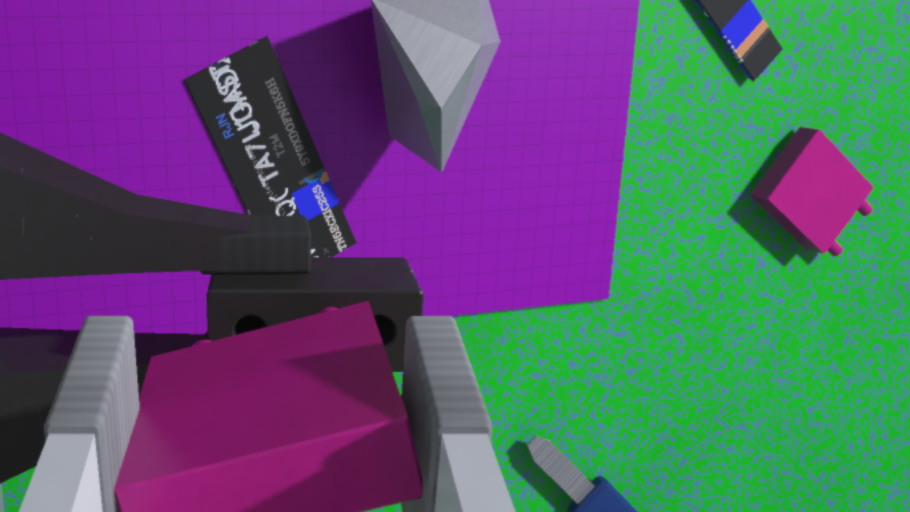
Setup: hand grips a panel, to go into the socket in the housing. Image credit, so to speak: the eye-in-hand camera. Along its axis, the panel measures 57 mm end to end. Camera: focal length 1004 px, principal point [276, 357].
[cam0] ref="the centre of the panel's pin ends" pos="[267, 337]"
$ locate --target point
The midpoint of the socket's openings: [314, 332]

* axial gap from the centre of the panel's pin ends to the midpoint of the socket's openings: 2.0 mm
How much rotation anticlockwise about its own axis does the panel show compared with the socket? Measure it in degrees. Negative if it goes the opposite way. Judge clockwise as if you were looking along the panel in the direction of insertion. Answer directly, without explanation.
+15
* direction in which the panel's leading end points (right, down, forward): [-0.01, -0.35, 0.94]
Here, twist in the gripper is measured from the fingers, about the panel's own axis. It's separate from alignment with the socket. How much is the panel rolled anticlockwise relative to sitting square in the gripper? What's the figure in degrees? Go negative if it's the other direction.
+15
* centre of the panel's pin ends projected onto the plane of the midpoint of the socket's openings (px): [267, 333]
